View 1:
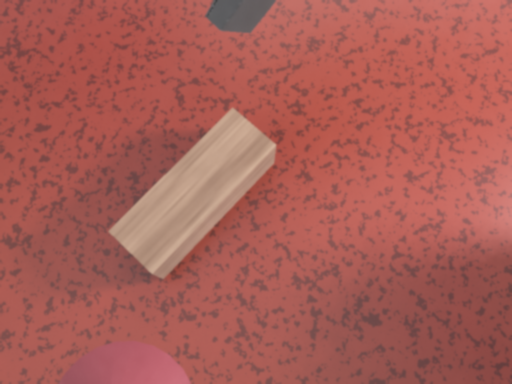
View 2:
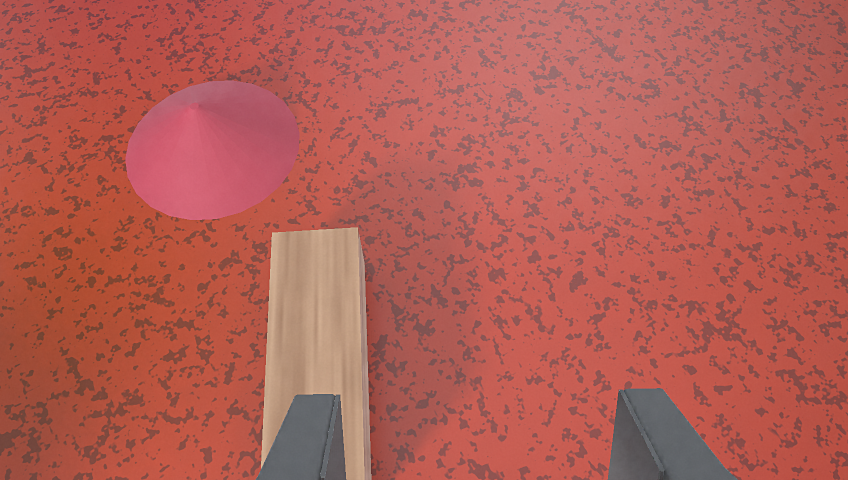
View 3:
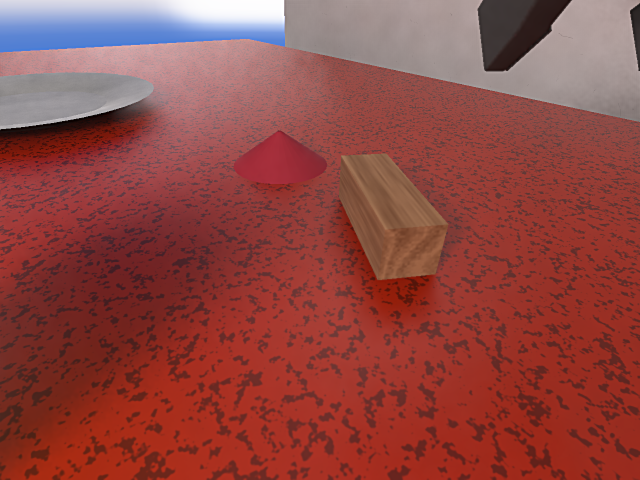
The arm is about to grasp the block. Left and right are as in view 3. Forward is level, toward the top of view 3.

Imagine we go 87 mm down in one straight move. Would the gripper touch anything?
Yes.
